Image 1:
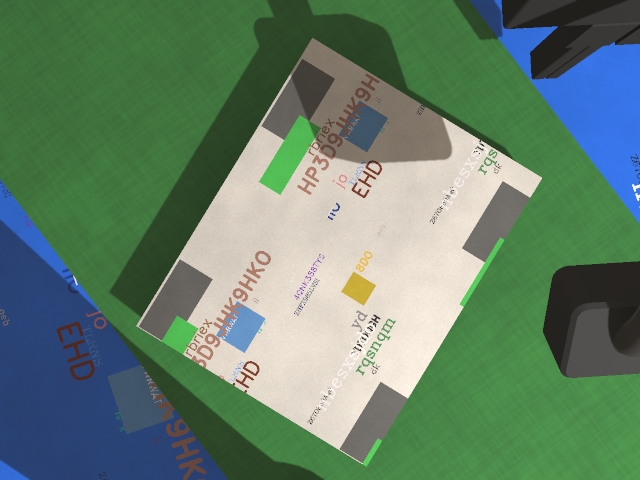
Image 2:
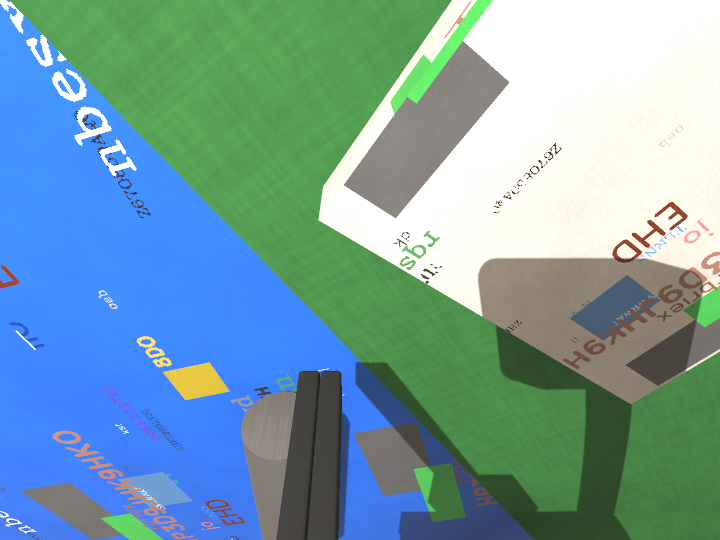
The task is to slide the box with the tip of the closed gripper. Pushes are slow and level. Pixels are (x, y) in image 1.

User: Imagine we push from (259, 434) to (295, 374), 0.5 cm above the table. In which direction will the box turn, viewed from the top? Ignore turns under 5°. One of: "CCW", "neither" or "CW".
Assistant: neither
